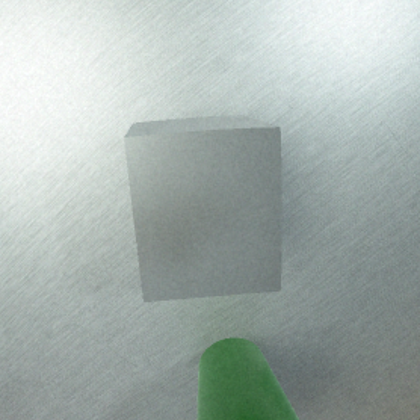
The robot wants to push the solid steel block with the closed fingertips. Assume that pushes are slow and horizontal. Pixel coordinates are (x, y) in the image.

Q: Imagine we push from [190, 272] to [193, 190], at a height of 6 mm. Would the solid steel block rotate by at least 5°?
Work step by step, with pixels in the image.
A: In the image, it goes mostly up.
The center of mass is at [199, 195]. Projected to the push's height, it's at [193, 181].
The push's line passes through the center of mass.
Pushing up, through the center of mass, slides it with almost no turn.
Answer: No
